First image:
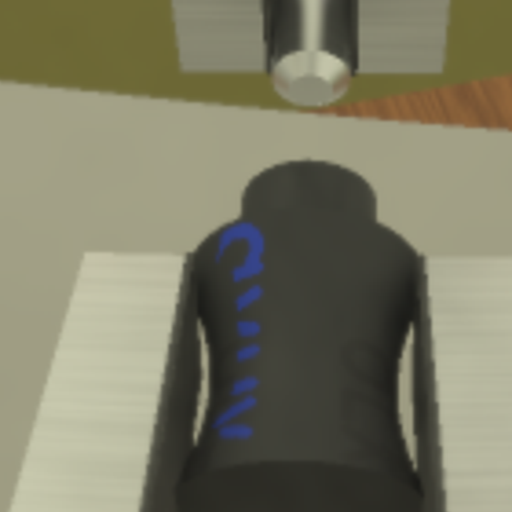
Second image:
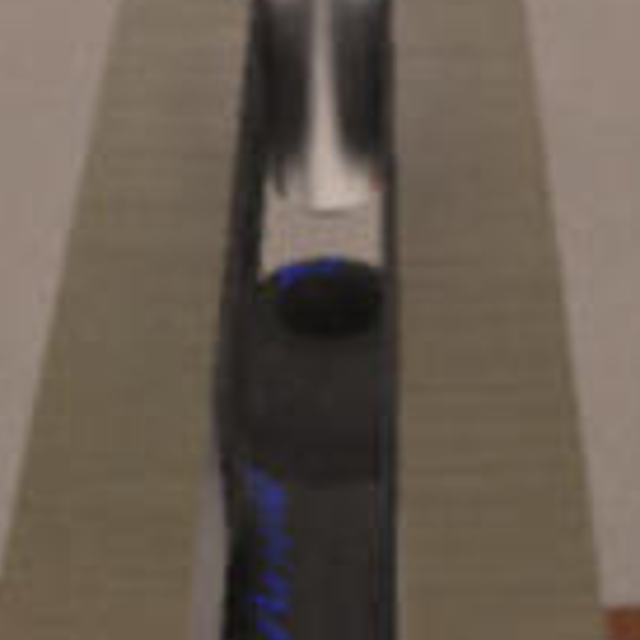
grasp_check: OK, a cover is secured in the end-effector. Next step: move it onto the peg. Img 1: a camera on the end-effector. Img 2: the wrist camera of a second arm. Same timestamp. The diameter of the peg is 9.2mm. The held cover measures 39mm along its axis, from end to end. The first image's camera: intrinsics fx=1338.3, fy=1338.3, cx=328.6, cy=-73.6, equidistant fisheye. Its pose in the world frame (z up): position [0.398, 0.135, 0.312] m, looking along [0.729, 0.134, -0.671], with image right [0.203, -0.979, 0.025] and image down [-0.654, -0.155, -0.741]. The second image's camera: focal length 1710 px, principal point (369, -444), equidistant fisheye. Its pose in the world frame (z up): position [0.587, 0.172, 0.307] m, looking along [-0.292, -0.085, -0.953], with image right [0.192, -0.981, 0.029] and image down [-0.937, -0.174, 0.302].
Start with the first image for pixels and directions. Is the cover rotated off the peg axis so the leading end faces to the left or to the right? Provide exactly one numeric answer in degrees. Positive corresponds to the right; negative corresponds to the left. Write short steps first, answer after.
Leading end at (309, 203)
30 mm back along its center line: (301, 439)
If it were straight, that would be at (302, 439)
The difference has a component of 0.9 px to the left
At about 10.51 px/mm, that's 0.9 / 10.51 = 0.1 mm
Its tail end leans asin(0.1 / 30) = 0° that way
Answer: 0
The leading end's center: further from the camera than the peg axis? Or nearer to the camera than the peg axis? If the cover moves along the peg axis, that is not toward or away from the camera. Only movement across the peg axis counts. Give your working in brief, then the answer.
The first image: leading end at (309, 203), peg at (310, 90)
The second image: leading end at (329, 304), peg at (325, 197)
Let g be the gap along the axis, d the offset away from the first image's camera, and s the offset to the right in the first image
s ≈ 0.2 mm
In the first image it looks 12.4 mm out along the axis: 0.71 g + 0.71 d = 12.4
In the second image it looks 9.7 mm out along the axis: 0.82 g - 0.57 d = 9.7
Solving: g = 14.1 mm, d = 3.3 mm
Answer: further
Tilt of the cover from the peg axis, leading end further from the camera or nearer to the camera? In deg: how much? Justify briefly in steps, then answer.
Leading end at (309, 203)
30 mm back along its center line: (301, 439)
If it were straight, that would be at (302, 439)
The difference has a component of 0.2 px further from the camera
At about 5.14 px/mm, that's 0.2 / 5.14 = 0.0 mm
Its tail end leans asin(0.0 / 30) = 0° that way
Answer: 0 degrees
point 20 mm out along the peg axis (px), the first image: (306, 224)
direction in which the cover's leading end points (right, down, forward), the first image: [0.01, -0.62, 0.79]
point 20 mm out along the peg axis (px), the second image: (328, 376)
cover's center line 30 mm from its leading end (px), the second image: (332, 532)
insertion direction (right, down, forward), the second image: [0.00, -0.97, -0.23]
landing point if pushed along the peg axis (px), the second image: (327, 175)
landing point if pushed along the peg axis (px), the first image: (312, 110)
